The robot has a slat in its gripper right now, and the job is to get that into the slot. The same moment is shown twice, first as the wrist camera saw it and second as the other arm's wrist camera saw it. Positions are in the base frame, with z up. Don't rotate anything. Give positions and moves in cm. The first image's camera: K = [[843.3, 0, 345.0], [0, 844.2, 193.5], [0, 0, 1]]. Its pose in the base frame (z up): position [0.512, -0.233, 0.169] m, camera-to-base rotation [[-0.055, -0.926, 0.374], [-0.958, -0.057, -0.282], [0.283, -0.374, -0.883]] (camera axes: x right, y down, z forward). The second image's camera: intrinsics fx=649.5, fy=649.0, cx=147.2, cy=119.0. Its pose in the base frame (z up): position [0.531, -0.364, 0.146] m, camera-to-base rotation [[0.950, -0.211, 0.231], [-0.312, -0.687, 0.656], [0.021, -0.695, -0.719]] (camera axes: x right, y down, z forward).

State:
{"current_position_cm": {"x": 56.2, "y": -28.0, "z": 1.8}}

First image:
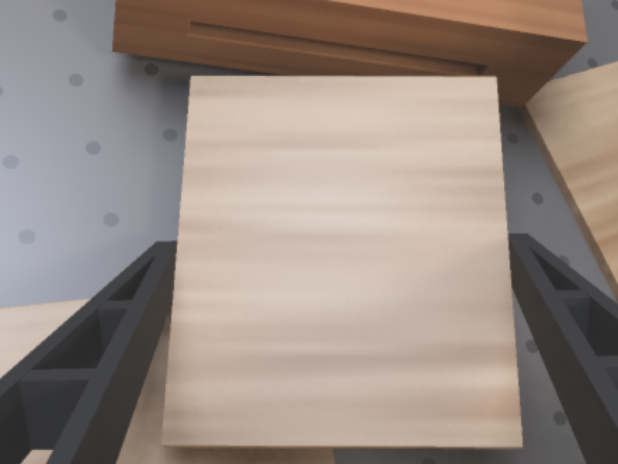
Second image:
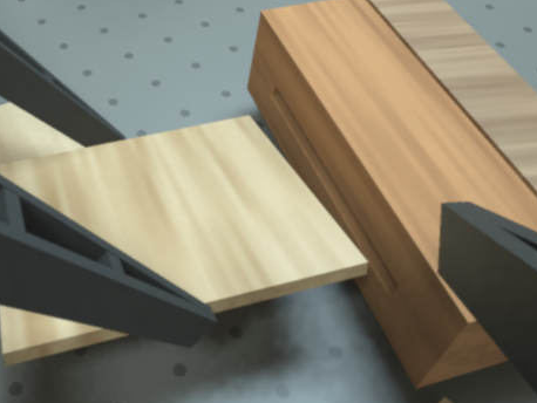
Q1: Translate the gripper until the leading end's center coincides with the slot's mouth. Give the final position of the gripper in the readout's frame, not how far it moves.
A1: {"x": 56.9, "y": -28.0, "z": 1.8}
